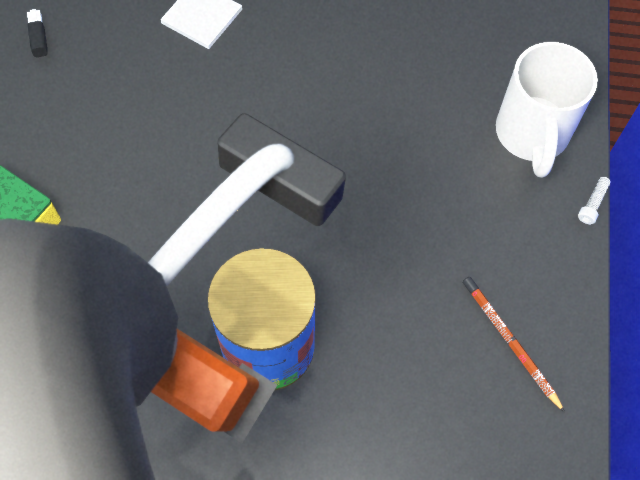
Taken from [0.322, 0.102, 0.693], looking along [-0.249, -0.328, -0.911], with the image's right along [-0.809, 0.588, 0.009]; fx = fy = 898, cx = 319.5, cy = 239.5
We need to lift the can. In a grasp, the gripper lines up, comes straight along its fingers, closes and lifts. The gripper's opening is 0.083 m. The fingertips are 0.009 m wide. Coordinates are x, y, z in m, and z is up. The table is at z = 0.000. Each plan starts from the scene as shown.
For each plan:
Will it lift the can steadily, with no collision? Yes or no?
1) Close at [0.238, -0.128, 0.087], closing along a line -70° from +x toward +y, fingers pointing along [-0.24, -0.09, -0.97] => No
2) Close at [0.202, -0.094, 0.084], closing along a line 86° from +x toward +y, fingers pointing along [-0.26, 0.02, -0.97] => Yes
